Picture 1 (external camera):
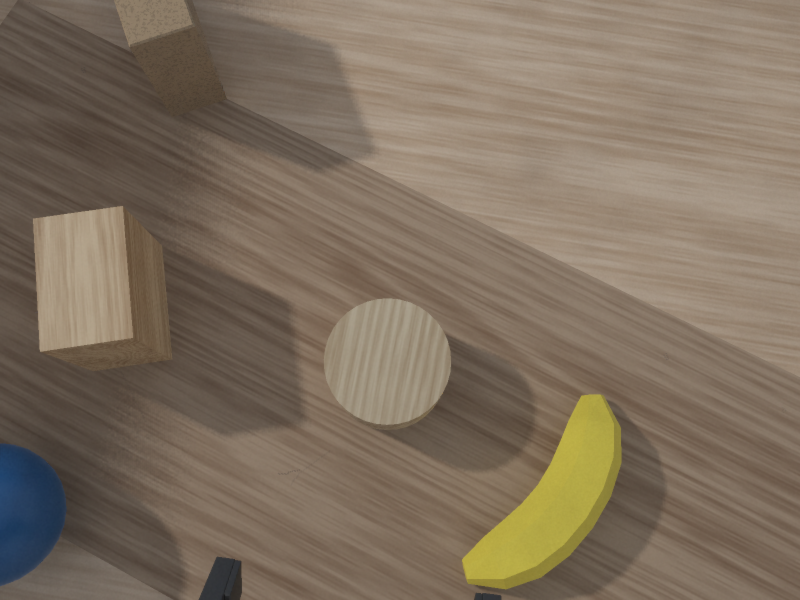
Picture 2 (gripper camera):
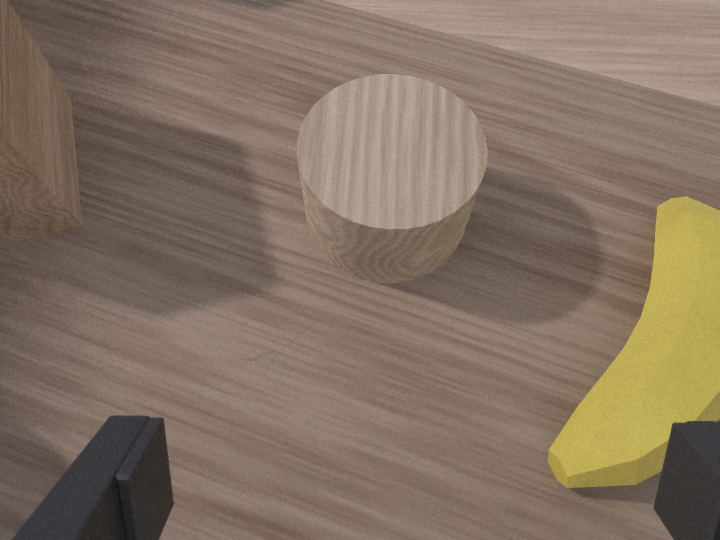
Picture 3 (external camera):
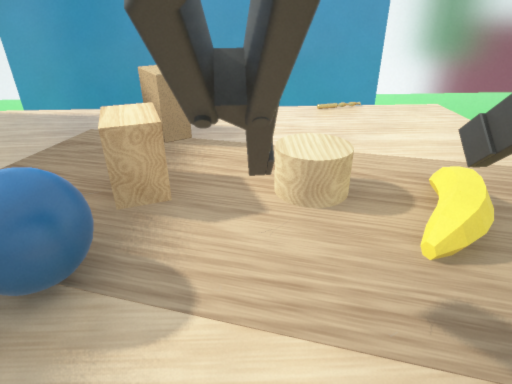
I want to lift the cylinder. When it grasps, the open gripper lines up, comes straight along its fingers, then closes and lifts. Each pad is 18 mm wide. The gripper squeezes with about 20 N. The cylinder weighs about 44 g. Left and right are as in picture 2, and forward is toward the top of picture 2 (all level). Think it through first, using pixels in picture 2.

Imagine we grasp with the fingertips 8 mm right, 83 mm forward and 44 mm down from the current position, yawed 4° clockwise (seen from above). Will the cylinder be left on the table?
Open fingertips: [281, 179] and [557, 198]
Their height above the table: 19 mm
Way in: clear.
The fingers overlap it by 26 mm from their tips.
Width at the pads: 52 mm
Once gripped, the pads press on it head-on.
Weight: about 44 g
Center of mass: [388, 180]
The pads can hold that.
Answer: No
